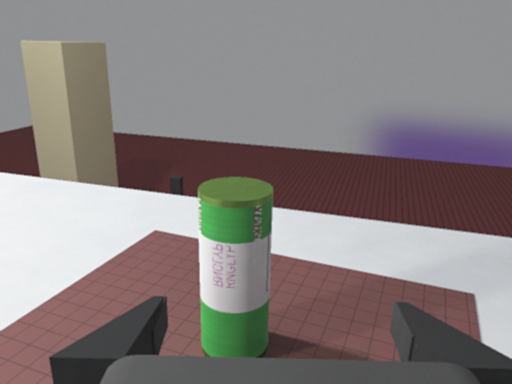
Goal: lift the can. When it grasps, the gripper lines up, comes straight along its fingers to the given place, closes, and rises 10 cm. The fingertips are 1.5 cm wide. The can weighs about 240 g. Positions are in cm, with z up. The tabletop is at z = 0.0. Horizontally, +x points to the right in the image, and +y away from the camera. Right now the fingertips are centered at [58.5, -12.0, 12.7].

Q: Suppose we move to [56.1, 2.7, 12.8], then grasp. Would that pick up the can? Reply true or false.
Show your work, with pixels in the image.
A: Open fingertips: [174, 190] and [300, 193]
Their height above the table: 12.8 cm
Way in: clear.
The fingers overlap it by 3.4 cm from their tips.
Width at the pads: 5.2 cm
Once gripped, the pads press on it head-on.
Weight: about 240 g
Center of mass: [235, 271]
The pads can hold that.
Answer: true

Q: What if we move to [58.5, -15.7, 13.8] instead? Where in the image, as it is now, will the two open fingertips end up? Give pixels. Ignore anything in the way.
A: [144, 348] and [429, 355]

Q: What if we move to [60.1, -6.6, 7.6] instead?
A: [219, 331] and [381, 335]
